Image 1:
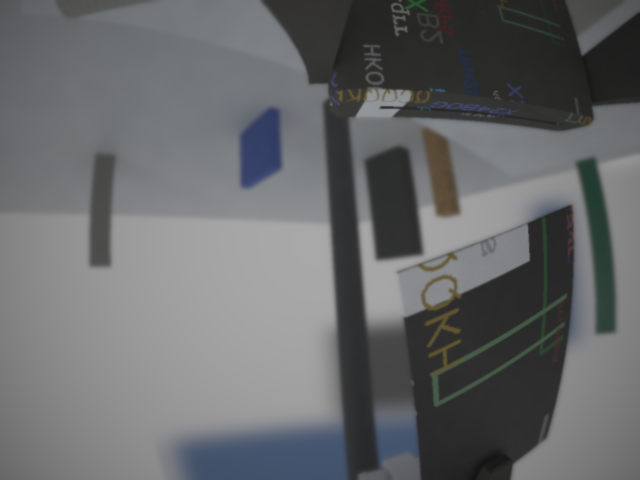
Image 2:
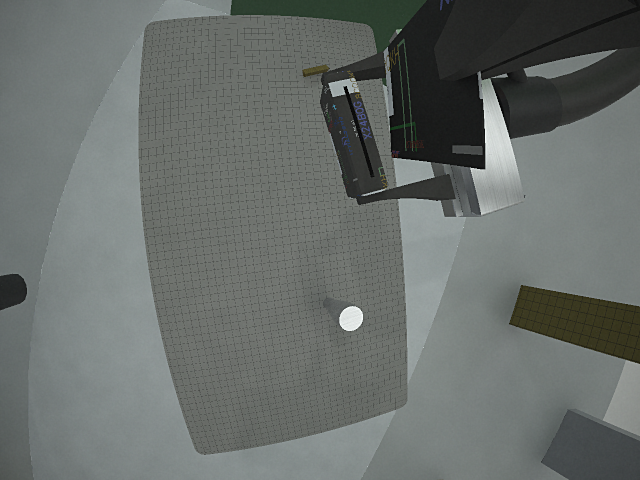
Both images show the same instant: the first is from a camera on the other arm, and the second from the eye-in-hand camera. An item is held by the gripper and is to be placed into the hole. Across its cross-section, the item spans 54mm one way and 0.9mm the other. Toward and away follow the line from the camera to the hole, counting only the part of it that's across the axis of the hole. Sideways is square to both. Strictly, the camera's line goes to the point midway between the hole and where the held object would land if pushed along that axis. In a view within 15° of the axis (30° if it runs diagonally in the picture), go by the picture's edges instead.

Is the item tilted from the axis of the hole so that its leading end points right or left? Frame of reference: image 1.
left
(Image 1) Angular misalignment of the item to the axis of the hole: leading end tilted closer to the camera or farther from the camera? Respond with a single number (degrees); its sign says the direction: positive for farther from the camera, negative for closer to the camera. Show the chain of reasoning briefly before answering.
Leading end at (507, 230)
50 mm back along its center line: (504, 409)
If it were straight, that would be at (481, 428)
The difference has a component of 18.4 px farther from the camera
At about 2.27 px/mm, that's 18.4 / 2.27 = 8.1 mm
Its rear end leans asin(8.1 / 50) = 9° that way, so its leading end points closer to the camera
So: -9
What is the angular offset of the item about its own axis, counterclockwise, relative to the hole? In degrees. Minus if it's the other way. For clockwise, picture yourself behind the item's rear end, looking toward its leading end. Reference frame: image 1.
-11
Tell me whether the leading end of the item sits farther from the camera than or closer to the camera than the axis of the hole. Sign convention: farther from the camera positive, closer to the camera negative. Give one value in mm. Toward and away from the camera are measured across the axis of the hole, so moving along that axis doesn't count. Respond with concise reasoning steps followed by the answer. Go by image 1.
Image 1: leading end at (507, 230), hole at (487, 113)
Image 2: leading end at (389, 103), hole at (358, 130)
Let g be the gap along the axis, d the offset away from image 1's camera, and s the offset to the right in image 1
s ≈ 3.1 mm
In image 1 it looks 23.6 mm out along the axis: 0.97 g + 0.24 d = 23.6
In image 2 it looks 19.8 mm out along the axis: 0.31 g - 0.95 d - 0.07 s = 19.8
Solving: g = 27.3 mm, d = -12.2 mm
So: -12.2
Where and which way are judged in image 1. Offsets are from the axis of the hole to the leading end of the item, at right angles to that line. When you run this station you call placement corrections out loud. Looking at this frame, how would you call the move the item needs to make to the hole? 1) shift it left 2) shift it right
1
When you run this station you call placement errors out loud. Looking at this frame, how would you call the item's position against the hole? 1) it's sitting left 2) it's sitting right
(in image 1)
2
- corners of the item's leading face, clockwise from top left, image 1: (402, 268), (567, 205), (570, 205), (405, 269)
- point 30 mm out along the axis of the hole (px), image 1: (493, 236)
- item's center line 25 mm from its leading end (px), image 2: (404, 95)
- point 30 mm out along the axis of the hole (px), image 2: (370, 114)
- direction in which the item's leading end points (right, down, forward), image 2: [-0.04, -0.28, 0.96]
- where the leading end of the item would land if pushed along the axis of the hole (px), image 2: (376, 118)
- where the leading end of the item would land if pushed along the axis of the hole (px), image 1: (498, 99)
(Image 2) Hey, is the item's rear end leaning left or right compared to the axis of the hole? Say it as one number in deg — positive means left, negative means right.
1
